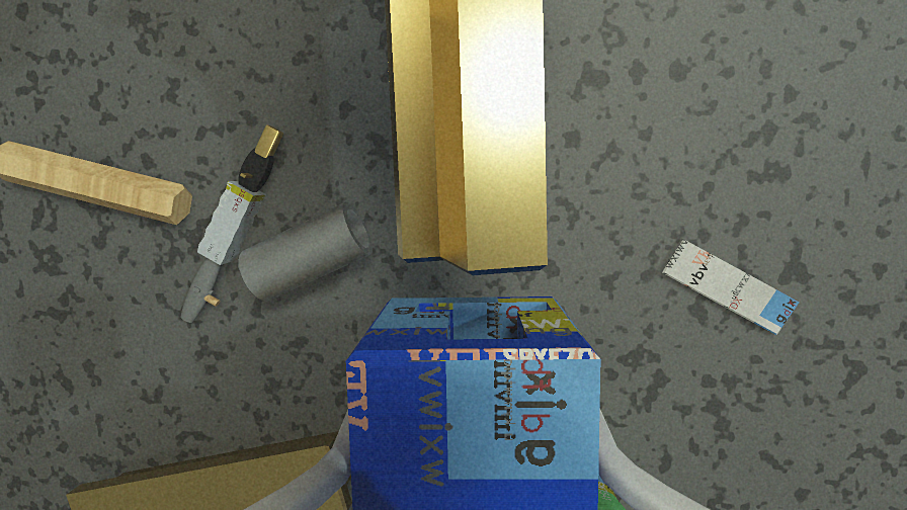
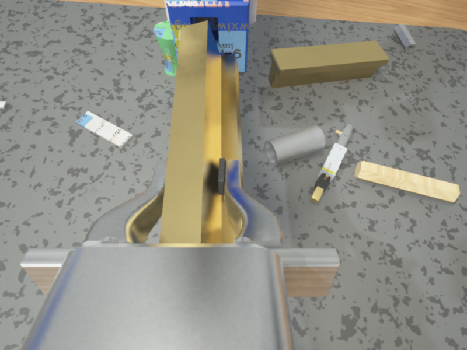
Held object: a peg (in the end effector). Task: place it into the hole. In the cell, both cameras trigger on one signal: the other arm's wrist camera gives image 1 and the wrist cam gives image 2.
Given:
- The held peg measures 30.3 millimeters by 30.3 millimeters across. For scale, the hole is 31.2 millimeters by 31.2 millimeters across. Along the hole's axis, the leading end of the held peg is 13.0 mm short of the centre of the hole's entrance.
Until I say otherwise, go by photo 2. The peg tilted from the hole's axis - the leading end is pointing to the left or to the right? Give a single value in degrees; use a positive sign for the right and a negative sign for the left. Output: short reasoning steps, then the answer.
Leading end at (204, 47)
50 mm back along its center line: (201, 118)
If it were straight, that would be at (199, 118)
The difference has a component of 2.5 px to the right
At about 2.16 px/mm, that's 2.5 / 2.16 = 1.2 mm
Its rear end leans asin(1.2 / 50) = 1° that way, so its leading end points to the left
=> -1

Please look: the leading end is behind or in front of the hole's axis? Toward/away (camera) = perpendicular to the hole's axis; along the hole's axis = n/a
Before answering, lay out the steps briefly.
Photo 2: leading end at (204, 47), hole at (206, 42)
Photo 1: leading end at (483, 263), hole at (484, 318)
Let g be the gap along the axis, d the offset away from photo 2's camera, and s the offset to the right in photo 2
s ≈ -0.7 mm
In photo 2 it looks 2.7 mm out along the axis: 0.6 g + 0.8 d = 2.7
In photo 1 it looks 11.0 mm out along the axis: 0.97 g + 0.24 d + 0.03 s = 11.0
Solving: g = 12.9 mm, d = -6.3 mm
=> in front

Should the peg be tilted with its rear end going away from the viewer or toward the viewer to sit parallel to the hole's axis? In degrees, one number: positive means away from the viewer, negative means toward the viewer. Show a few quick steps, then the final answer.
If it were straight, the peg would be seen about 38° from end-on
It's seen about 38° from end-on
Its rear end leans 38 - 38 = 0°
=> 0

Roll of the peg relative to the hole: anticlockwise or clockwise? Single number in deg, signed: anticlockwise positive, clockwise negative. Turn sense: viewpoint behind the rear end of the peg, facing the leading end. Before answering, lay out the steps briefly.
Across its leading end, its midline runs from (180, 53) to (229, 41)
Matched to the hole, that would run from (178, 47) to (230, 47)
So it's rolled about 15° anticlockwise
=> 15
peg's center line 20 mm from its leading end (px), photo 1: (480, 162)
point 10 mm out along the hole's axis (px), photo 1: (483, 272)
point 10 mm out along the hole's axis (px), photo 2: (205, 53)
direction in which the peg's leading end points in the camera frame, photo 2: [-0.02, -0.87, 0.49]
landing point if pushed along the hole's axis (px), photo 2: (205, 32)
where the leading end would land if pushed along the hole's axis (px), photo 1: (484, 326)
